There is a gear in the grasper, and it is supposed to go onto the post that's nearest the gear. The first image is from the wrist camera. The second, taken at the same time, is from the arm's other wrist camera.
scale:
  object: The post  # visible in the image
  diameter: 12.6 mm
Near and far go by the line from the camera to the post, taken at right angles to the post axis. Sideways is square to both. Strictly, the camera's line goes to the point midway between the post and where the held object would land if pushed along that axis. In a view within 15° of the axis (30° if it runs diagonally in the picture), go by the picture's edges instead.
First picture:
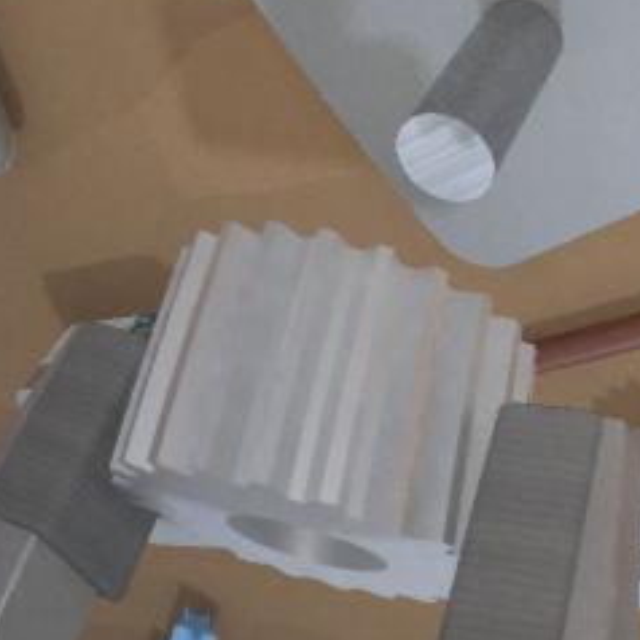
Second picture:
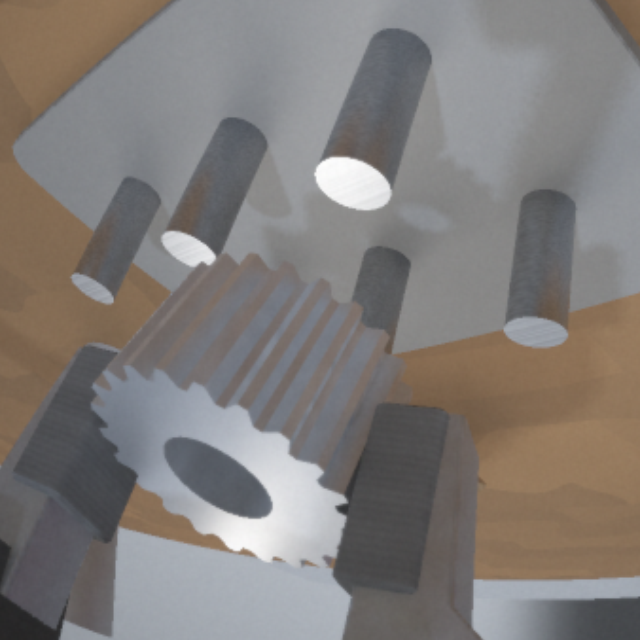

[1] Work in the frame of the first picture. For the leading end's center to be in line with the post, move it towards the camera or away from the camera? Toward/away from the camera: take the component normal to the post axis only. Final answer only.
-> away
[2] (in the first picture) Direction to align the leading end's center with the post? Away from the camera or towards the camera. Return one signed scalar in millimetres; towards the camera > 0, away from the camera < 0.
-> -2.1
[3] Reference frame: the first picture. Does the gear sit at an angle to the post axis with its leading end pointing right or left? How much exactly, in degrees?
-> 14 degrees left
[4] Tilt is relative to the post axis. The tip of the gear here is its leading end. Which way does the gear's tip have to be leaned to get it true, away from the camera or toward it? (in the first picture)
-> Away
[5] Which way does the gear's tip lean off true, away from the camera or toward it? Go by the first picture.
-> Toward
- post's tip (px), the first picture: (444, 158)
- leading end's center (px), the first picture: (354, 325)
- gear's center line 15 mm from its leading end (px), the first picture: (321, 468)
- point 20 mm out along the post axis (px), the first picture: (382, 262)
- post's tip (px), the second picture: (352, 184)
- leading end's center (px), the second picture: (289, 359)
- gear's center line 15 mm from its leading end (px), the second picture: (242, 436)
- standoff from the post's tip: 31.2 mm
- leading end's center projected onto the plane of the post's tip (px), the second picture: (344, 189)
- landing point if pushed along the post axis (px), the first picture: (457, 151)
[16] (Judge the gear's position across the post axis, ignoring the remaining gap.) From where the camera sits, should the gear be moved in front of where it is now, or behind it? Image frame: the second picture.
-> in front
